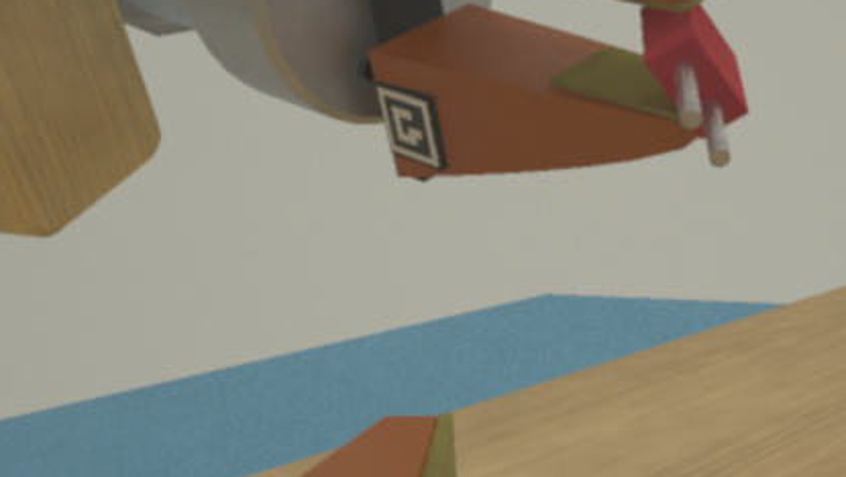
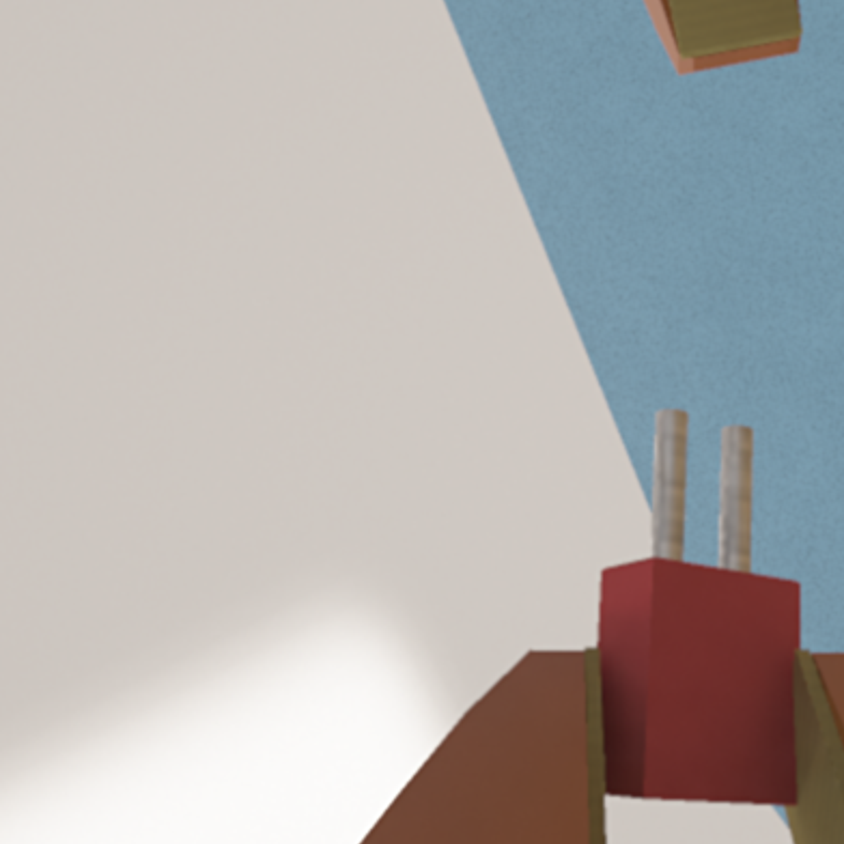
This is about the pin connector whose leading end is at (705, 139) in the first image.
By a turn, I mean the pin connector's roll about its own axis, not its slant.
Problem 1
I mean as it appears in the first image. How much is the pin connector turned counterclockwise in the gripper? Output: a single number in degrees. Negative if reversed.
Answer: 29
